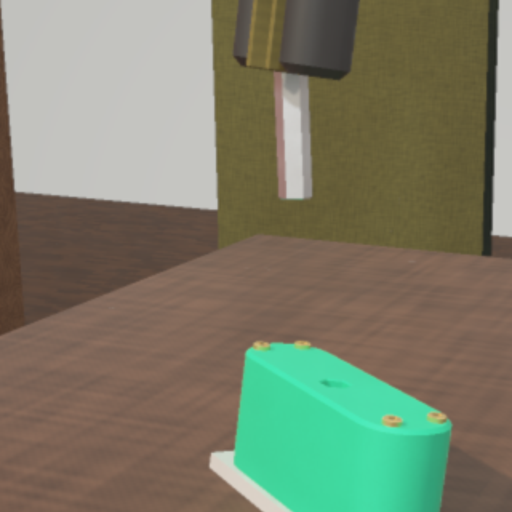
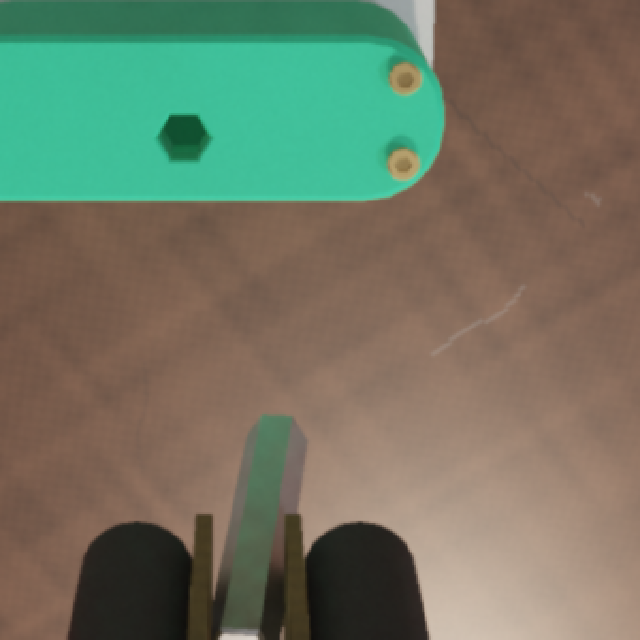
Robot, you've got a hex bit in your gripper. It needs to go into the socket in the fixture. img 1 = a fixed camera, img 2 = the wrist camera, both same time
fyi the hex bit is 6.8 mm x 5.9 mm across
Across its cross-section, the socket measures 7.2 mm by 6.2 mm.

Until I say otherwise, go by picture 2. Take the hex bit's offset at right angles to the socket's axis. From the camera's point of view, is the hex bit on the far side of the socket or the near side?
The far side
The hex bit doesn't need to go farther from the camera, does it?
No, it doesn't.
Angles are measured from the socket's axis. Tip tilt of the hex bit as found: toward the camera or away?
As found, the tip is tilted 7° toward the camera.
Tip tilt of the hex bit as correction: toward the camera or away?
As correction, the tip should be tilted 7° away from the camera.
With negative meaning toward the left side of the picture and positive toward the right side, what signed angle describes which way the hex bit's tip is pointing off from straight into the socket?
+6°
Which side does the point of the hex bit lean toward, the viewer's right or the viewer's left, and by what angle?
The viewer's right, 6°
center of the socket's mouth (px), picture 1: (335, 383)
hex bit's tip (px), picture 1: (295, 199)
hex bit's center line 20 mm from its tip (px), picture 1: (291, 100)
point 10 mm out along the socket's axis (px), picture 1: (340, 341)
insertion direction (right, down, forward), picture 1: [-0.14, 0.98, 0.15]
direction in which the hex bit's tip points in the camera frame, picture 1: [0.02, 0.99, 0.14]
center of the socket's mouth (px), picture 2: (183, 137)
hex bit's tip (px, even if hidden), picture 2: (277, 436)
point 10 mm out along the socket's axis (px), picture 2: (180, 157)
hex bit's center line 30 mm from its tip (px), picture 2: (248, 610)
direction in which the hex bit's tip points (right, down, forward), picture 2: [0.11, -0.34, 0.94]
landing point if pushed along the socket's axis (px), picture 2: (271, 299)
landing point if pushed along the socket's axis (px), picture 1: (270, 403)
